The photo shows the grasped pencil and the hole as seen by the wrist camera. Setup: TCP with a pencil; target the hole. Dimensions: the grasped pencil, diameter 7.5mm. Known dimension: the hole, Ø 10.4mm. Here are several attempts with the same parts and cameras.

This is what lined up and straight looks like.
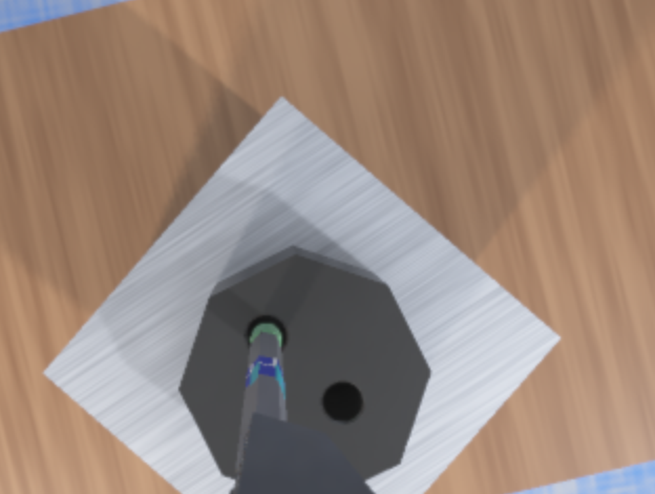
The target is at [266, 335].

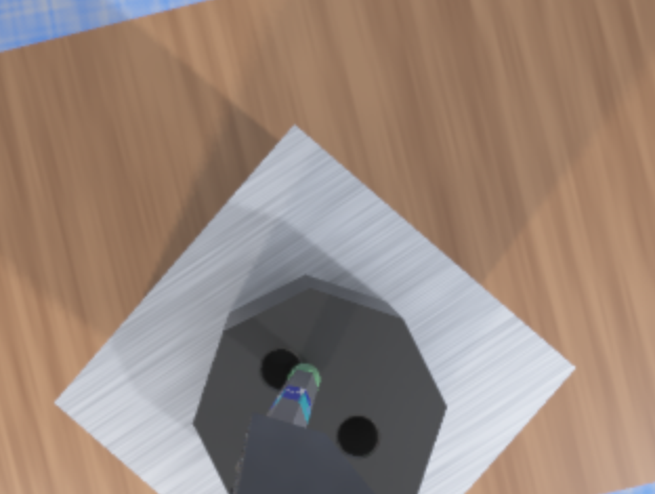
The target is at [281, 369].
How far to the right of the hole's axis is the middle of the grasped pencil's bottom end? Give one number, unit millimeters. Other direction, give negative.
6.0
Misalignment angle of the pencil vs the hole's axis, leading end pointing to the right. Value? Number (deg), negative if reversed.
6
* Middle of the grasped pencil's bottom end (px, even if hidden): [305, 378]

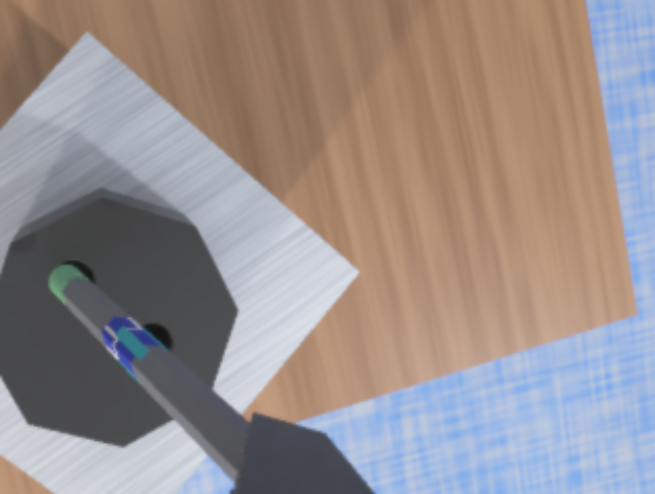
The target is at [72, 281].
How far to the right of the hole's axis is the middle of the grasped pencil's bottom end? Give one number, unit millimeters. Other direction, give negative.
-1.9
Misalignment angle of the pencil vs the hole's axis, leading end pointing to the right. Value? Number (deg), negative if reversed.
-17
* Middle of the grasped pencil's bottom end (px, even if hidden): [63, 279]

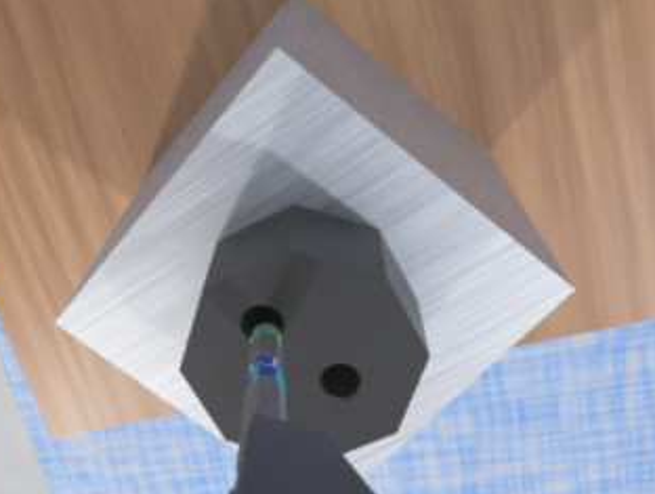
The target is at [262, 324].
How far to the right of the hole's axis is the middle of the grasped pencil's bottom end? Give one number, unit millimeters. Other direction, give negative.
1.4
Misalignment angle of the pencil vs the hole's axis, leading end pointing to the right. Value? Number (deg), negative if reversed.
-1
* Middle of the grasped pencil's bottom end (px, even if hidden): [266, 337]

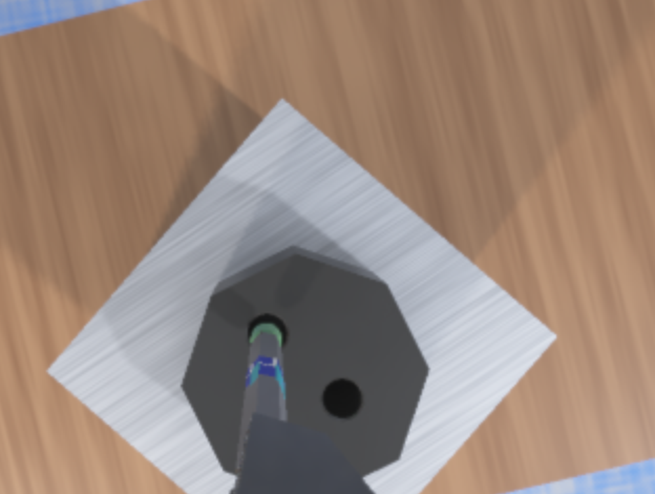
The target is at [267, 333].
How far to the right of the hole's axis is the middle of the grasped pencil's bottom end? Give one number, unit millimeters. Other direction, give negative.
-0.2
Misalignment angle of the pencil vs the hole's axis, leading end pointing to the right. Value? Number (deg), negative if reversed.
0
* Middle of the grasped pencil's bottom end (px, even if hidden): [266, 337]

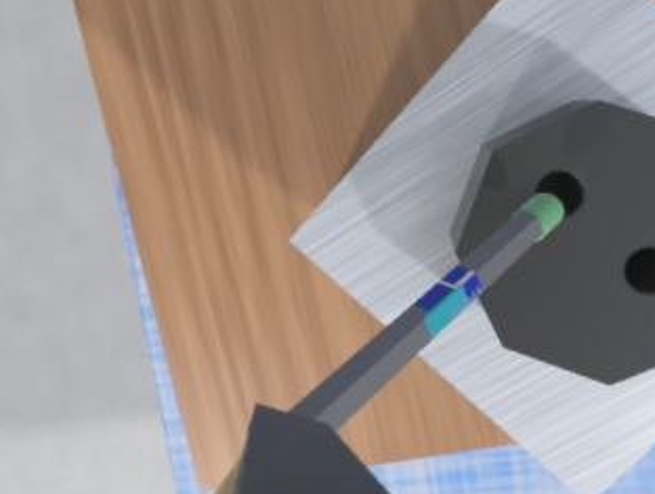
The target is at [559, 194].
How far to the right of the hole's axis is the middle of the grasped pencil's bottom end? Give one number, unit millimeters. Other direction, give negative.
-3.8
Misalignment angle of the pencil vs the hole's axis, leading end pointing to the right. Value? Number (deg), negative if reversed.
30
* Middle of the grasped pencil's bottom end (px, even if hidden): [548, 207]

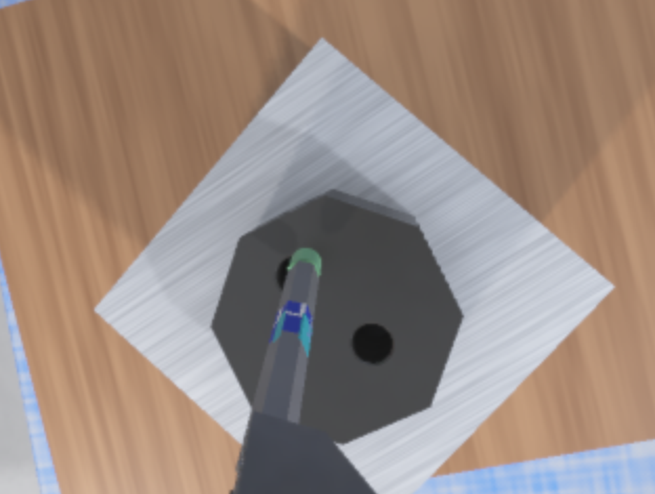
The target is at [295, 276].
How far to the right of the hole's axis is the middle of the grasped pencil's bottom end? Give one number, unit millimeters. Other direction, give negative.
3.2
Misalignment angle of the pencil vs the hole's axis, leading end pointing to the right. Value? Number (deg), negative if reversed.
-2
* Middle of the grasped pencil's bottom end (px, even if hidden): [306, 261]

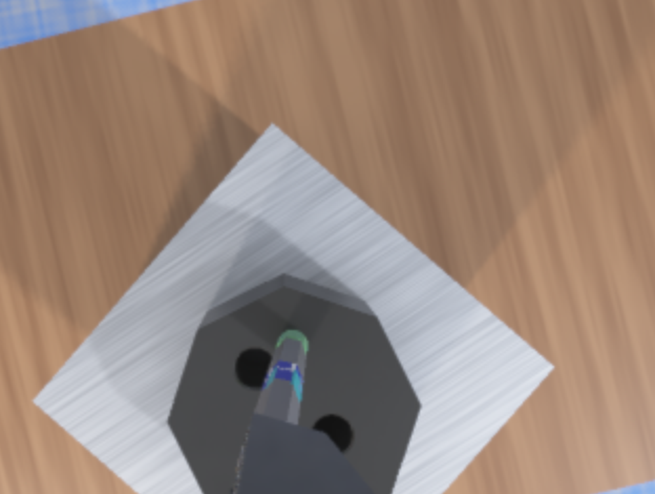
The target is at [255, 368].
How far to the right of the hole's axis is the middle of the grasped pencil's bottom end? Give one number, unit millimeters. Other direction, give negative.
9.5
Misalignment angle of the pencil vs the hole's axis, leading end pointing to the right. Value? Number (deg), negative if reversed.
4
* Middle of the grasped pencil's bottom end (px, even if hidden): [292, 344]
